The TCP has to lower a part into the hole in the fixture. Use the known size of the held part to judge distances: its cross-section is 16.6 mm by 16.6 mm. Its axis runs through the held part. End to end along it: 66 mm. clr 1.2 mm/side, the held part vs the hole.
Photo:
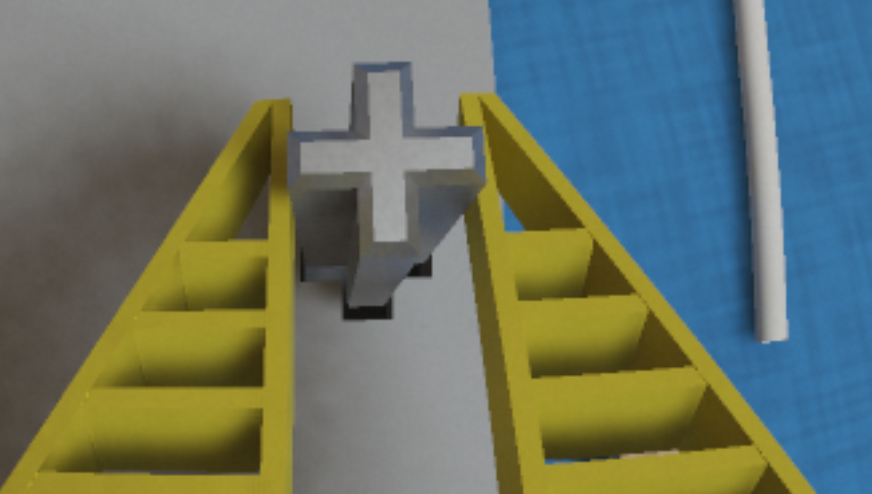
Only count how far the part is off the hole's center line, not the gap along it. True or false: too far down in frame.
False
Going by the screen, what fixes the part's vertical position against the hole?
Bring it lower
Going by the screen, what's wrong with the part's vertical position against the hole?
It's high
